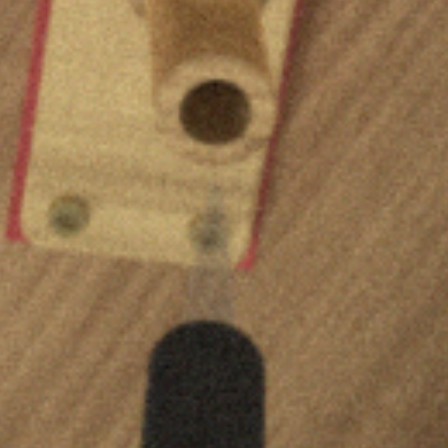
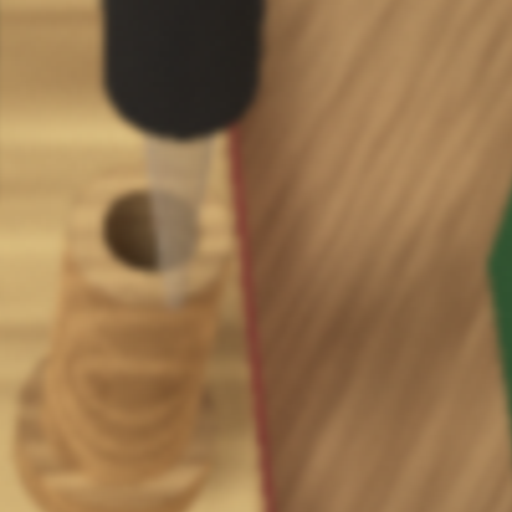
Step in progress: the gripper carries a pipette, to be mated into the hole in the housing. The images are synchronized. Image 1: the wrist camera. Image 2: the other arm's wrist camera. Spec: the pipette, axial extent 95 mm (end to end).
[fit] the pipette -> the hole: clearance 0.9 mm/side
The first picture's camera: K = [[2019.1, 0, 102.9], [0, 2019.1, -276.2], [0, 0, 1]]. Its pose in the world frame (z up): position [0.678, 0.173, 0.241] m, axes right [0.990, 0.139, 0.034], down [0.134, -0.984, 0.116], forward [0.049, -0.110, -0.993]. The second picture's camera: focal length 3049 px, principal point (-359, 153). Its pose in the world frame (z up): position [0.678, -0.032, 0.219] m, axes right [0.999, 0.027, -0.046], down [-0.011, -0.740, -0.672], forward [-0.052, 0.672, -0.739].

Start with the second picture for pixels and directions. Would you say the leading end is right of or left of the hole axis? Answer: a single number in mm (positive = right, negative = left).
2.7
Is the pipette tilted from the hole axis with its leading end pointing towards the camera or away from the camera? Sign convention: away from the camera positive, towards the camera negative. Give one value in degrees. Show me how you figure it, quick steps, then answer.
Leading end at (175, 304)
30 mm back along its center line: (180, 81)
If it were straight, that would be at (221, 75)
The difference has a component of 12.2 px towards the camera
At about 13.08 px/mm, that's 12.2 / 13.08 = 0.9 mm
Its back end leans asin(0.9 / 30) = 2° that way, so its leading end points away from the camera
So: 2
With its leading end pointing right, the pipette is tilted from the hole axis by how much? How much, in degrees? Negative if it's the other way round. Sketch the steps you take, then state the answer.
Leading end at (175, 304)
30 mm back along its center line: (180, 81)
If it were straight, that would be at (221, 75)
The difference has a component of 38.8 px left
At about 15.96 px/mm, that's 38.8 / 15.96 = 2.4 mm
Its back end leans asin(2.4 / 30) = 5° that way, so its leading end points right
So: 5
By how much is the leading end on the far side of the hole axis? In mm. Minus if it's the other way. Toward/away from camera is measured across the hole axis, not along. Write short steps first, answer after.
The second picture: leading end at (175, 304), hole at (151, 230)
The first picture: leading end at (215, 186), hole at (215, 112)
Let g be the gap along the axis, d the offset away from the second picture's camera, and s the offset to the right in the second picture
s ≈ 2.7 mm
In the second picture it looks -4.9 mm out along the axis: 0.51 g + 0.86 d - 0.01 s = -4.9
In the first picture it looks 7.1 mm out along the axis: 0.47 g - 0.77 d + 0.43 s = 7.1
Solving: g = 1.7 mm, d = -6.7 mm
So: -6.7
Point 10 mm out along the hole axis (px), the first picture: (222, 163)
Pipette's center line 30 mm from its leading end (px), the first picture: (206, 365)
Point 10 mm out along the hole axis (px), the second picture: (164, 159)
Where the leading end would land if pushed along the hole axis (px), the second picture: (172, 315)
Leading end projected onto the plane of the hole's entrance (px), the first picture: (214, 177)
